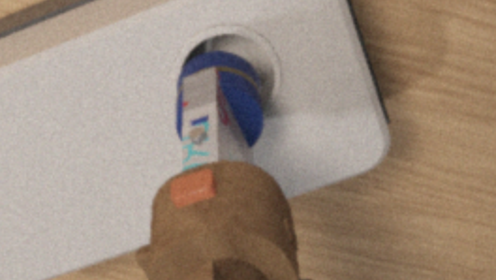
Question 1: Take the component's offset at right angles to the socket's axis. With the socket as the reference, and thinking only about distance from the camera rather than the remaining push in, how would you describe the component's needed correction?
Closer to the camera
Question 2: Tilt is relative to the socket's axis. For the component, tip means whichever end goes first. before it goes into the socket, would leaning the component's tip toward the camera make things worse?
yes
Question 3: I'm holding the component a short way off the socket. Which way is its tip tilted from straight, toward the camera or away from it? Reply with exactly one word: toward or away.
toward
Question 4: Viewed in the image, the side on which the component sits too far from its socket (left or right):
Left
